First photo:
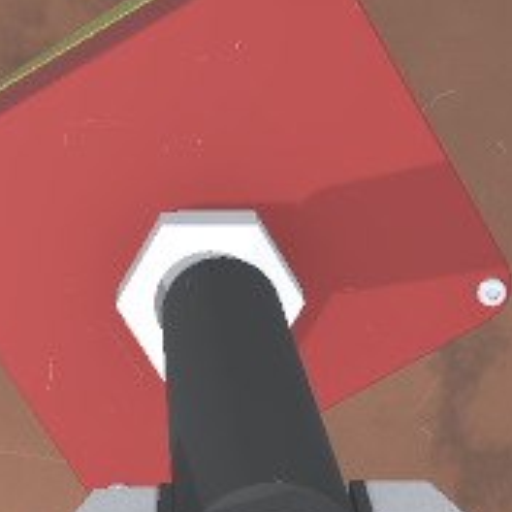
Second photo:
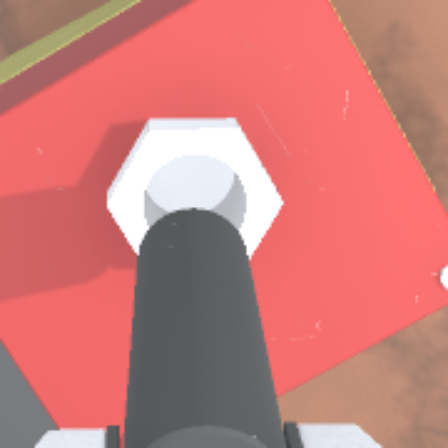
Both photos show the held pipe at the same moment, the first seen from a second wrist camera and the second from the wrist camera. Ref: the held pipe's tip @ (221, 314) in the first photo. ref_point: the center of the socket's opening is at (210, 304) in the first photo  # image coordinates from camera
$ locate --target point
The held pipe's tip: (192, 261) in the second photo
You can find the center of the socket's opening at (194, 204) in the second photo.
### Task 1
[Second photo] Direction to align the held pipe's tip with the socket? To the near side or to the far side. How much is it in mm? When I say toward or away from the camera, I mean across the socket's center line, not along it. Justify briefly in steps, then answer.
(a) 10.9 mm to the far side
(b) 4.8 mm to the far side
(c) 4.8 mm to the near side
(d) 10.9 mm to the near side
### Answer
The second photo: tip at (192, 261), socket at (194, 204)
The first photo: tip at (221, 314), socket at (210, 304)
Let g be the gap along the axis, d the offset away from the second photo's camera, and s the offset to the right in the second photo
s ≈ -2.4 mm
In the second photo it looks 10.3 mm out along the axis: 0.29 g + 0.96 d + 0.02 s = 10.3
In the first photo it looks 1.8 mm out along the axis: 0.33 g - 0.94 d + 0.11 s = 1.8
Solving: g = 19.9 mm, d = 4.8 mm
Final answer: c
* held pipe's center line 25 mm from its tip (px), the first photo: (232, 368)
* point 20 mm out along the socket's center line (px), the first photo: (212, 343)
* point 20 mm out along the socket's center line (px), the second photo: (201, 235)
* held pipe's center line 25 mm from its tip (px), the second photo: (195, 313)
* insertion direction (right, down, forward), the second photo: [0.00, -0.22, 0.98]
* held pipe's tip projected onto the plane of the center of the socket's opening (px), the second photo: (187, 229)
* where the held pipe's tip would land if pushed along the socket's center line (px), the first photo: (218, 278)
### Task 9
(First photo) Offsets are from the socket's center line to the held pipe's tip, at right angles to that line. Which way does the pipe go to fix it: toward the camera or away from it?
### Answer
Away from the camera, 5.0 mm.
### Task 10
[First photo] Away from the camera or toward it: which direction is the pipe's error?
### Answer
Toward the camera.
